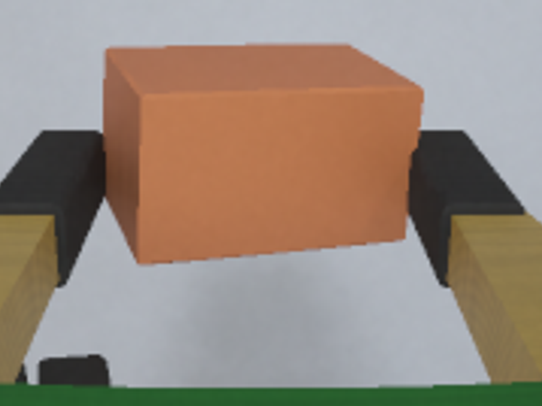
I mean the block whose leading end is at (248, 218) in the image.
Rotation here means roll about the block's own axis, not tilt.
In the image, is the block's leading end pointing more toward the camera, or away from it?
away
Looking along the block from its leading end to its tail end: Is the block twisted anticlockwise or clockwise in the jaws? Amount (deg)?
19.1° clockwise
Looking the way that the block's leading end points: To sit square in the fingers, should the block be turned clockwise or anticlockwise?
clockwise
